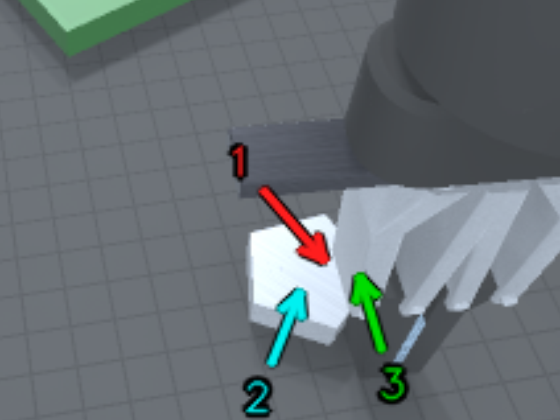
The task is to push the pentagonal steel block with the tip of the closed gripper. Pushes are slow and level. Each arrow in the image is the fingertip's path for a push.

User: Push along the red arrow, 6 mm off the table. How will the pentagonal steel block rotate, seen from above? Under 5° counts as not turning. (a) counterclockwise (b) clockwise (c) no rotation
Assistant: b
